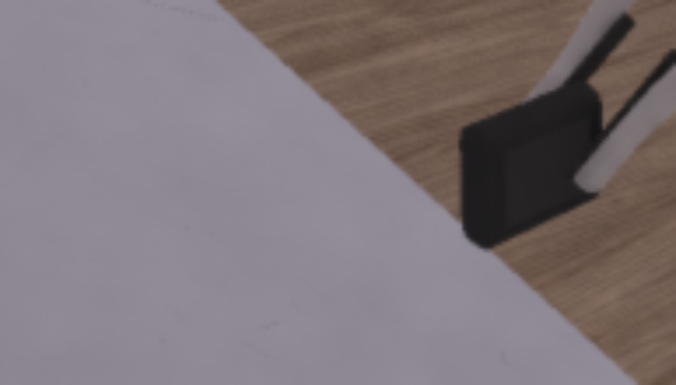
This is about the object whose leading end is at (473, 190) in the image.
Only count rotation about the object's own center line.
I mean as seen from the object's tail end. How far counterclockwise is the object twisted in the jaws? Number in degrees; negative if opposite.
-17
